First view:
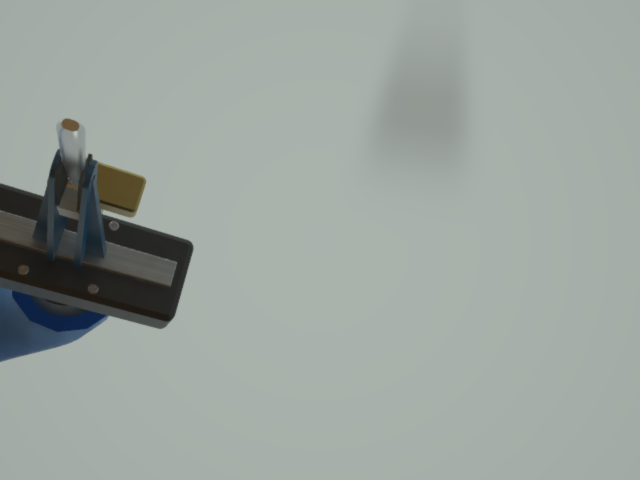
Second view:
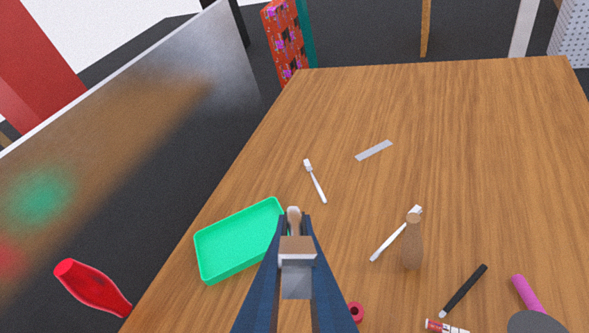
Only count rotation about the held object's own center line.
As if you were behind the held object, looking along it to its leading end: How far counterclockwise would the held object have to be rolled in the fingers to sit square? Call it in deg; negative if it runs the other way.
0

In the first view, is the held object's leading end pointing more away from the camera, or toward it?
toward
